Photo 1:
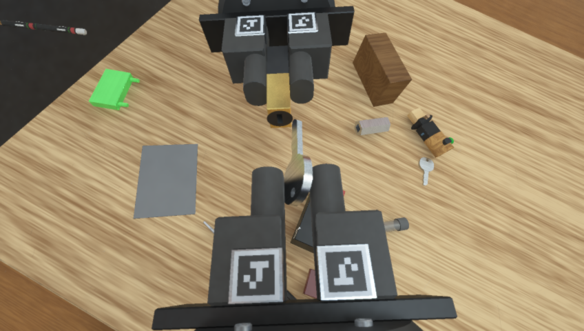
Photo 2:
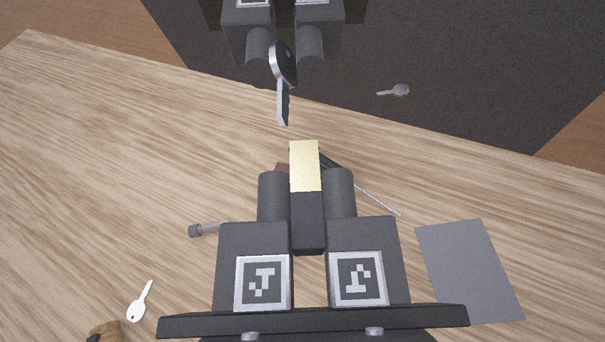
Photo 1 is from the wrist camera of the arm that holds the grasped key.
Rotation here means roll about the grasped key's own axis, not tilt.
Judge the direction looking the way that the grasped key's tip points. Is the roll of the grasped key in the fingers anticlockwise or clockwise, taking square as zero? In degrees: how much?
clockwise, 27°
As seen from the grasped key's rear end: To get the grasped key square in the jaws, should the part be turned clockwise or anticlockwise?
anticlockwise
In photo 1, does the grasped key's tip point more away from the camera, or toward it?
away
